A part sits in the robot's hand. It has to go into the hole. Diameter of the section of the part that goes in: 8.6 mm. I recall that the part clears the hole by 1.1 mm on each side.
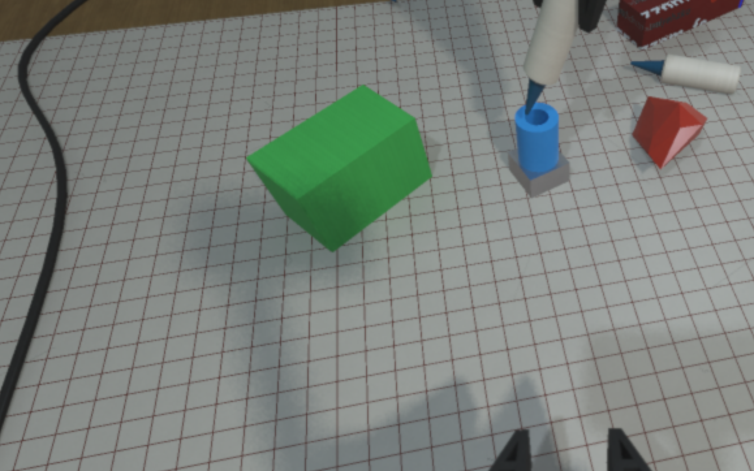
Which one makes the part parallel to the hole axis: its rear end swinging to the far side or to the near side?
near side
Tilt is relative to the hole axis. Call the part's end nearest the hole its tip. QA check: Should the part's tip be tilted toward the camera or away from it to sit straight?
The tip should be tilted 2.6° away from the camera.
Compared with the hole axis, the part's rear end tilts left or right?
right
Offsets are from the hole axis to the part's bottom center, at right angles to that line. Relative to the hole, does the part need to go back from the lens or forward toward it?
Back from the lens, 5 mm.
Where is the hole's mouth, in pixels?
(536, 117)
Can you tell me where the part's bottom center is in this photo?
(526, 113)
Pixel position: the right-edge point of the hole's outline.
(548, 116)
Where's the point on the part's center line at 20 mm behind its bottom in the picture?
(540, 72)
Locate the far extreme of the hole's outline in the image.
(536, 109)
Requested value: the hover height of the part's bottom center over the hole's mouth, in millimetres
6
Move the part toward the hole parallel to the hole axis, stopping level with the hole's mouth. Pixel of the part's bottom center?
(527, 124)
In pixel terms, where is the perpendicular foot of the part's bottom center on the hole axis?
(536, 105)
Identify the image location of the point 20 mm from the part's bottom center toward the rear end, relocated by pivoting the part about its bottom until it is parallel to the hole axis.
(523, 71)
